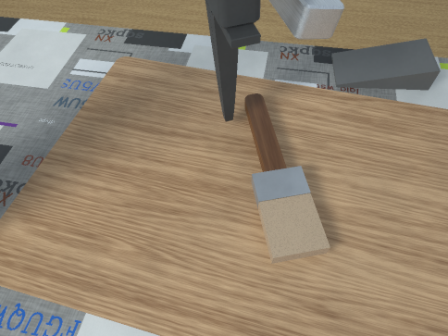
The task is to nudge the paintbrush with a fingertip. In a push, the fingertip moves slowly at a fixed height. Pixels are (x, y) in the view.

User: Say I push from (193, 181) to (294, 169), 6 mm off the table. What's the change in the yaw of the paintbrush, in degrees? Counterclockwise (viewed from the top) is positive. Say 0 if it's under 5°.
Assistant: -16
